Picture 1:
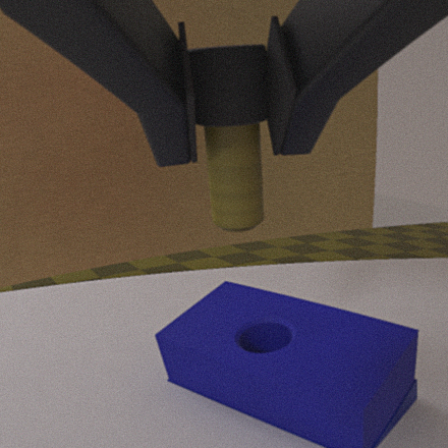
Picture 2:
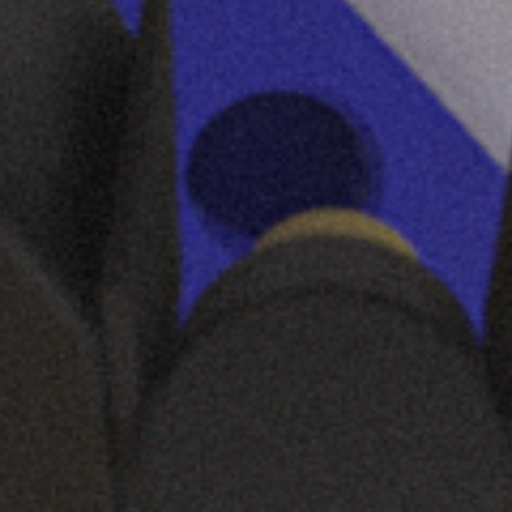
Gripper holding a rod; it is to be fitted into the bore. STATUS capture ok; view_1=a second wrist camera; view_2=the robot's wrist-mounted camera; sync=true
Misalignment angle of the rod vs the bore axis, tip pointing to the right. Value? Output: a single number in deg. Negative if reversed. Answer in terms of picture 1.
-6

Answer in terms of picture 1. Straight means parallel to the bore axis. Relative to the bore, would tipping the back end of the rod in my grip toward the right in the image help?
No

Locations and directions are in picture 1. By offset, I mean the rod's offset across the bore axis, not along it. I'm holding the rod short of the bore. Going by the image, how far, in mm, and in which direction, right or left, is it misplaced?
2.4 mm, left

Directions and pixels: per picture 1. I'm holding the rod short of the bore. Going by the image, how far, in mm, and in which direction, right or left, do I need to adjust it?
2.4 mm, right

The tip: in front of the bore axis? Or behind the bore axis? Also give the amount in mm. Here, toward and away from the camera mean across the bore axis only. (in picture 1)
4.1 mm behind

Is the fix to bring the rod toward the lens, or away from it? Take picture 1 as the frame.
Toward the lens, 4.1 mm.

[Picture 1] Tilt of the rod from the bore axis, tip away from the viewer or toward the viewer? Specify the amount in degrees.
1° away

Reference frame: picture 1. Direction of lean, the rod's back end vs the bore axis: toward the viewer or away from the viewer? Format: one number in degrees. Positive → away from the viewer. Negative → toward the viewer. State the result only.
-1

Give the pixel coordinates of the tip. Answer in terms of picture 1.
(238, 224)

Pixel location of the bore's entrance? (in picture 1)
(265, 334)

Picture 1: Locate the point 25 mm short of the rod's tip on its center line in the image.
(233, 142)

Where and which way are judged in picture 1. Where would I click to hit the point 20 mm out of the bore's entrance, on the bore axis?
(256, 281)

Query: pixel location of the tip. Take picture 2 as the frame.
(333, 297)

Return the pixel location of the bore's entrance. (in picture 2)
(278, 179)

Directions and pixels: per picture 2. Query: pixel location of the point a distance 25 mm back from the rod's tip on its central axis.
(329, 361)

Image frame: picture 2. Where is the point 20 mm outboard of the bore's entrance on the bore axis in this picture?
(294, 211)

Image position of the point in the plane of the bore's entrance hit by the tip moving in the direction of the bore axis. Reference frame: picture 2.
(298, 222)

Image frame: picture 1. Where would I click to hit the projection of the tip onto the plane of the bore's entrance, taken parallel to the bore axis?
(256, 328)
